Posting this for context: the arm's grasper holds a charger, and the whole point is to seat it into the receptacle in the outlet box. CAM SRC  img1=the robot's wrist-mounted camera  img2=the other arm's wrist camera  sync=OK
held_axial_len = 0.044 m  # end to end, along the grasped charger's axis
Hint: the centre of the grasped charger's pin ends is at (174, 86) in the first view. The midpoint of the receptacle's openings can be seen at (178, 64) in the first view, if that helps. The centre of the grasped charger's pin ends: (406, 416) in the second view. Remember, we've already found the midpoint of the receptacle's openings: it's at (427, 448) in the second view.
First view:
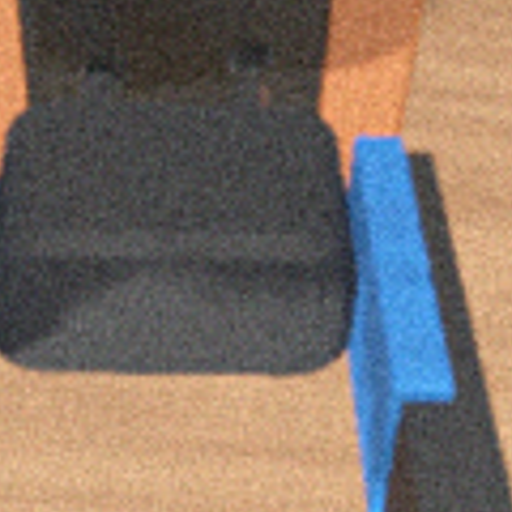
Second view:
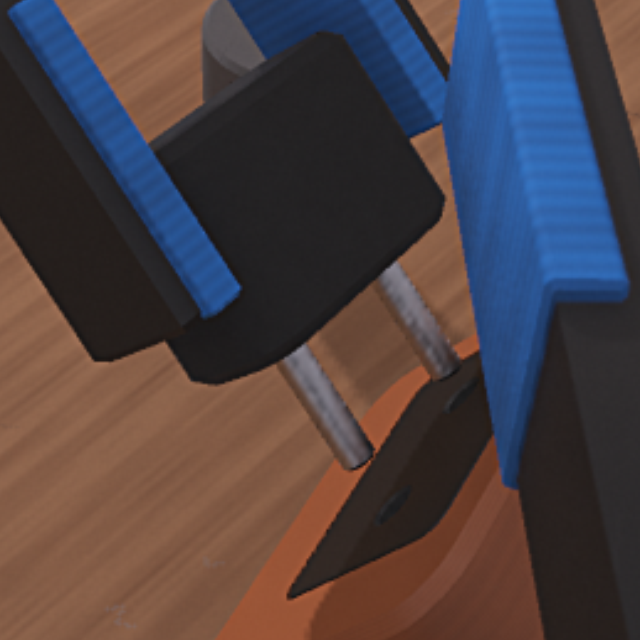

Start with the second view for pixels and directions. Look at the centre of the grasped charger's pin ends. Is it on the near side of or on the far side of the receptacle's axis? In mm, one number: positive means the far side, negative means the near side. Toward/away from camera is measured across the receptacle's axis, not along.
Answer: 1
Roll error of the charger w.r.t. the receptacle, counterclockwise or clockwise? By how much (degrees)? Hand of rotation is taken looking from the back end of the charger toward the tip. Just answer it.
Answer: clockwise, 1.5°
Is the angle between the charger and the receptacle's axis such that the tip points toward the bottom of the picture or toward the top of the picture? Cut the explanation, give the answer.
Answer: down
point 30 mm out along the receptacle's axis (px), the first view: (218, 232)
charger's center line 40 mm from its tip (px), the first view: (170, 294)
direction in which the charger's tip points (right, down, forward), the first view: [-0.04, -0.64, 0.77]
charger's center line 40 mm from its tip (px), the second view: (224, 135)
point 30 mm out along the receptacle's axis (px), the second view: (247, 273)
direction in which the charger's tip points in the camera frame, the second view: [0.54, 0.84, 0.08]
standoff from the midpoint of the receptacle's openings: 4 mm
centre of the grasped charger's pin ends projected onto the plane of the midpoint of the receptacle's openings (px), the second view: (432, 441)
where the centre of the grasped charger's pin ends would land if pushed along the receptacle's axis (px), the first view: (169, 64)
